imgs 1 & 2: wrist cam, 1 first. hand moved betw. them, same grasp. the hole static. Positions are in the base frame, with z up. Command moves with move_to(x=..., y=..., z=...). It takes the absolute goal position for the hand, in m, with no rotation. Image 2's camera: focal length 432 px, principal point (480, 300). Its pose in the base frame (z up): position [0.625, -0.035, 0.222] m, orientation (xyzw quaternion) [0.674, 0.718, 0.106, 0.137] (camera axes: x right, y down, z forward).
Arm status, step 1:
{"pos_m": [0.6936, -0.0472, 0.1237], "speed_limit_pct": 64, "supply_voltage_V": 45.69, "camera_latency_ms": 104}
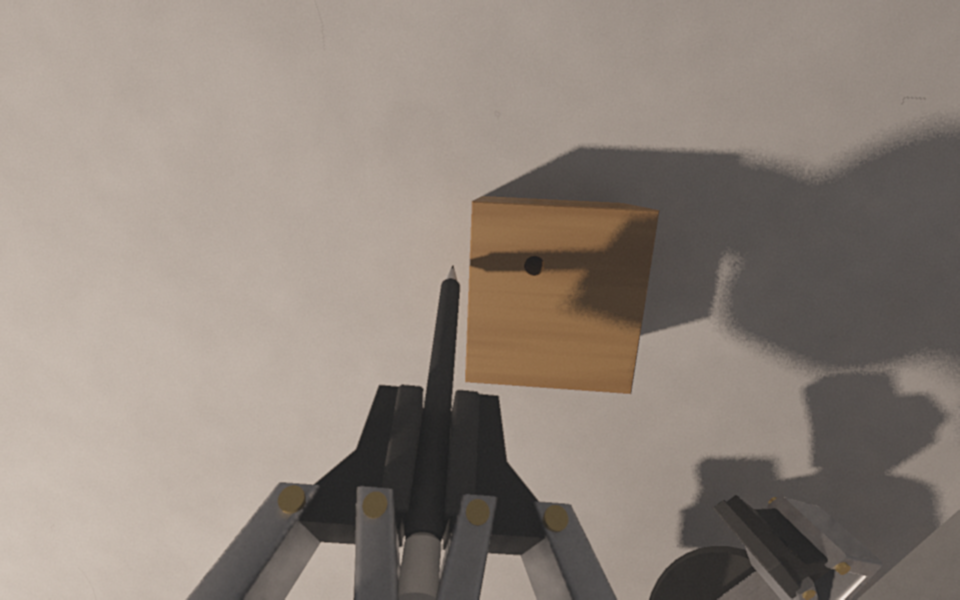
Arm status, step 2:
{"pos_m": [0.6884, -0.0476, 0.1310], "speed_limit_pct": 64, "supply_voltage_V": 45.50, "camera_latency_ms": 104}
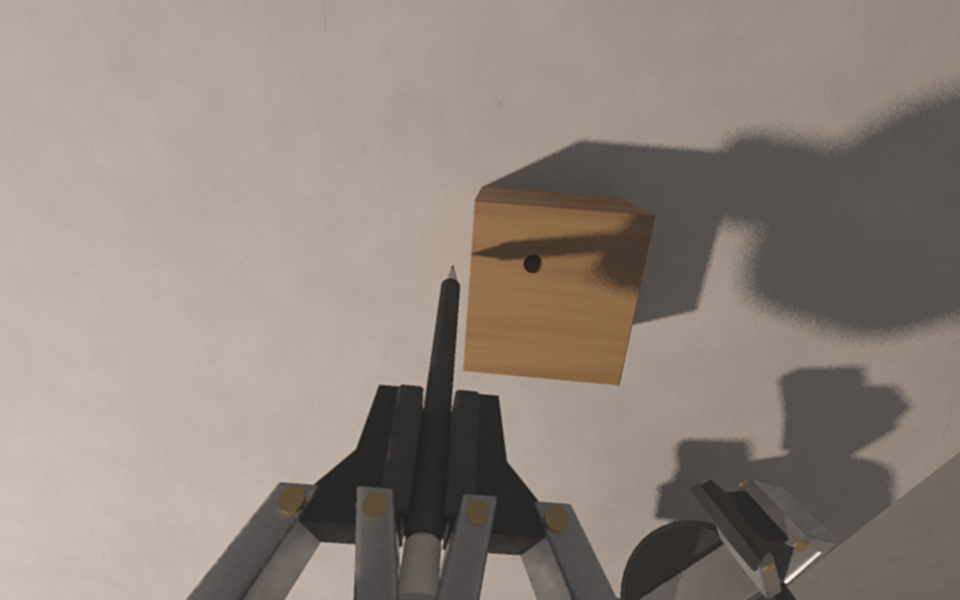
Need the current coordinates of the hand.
[0.6884, -0.0476, 0.1310]

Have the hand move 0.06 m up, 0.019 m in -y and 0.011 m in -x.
move_to(x=0.6774, y=-0.0666, z=0.1910)

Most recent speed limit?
64%

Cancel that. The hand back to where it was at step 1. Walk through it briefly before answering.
Now at [0.6884, -0.0476, 0.1310]
Move by [0.0052, 0.0004, -0.0073]
x: 0.6884 + 0.0052 = 0.6936
y: -0.0476 + 0.0004 = -0.0472
z: 0.1310 - 0.0073 = 0.1237
Final answer: move_to(x=0.6936, y=-0.0472, z=0.1237)
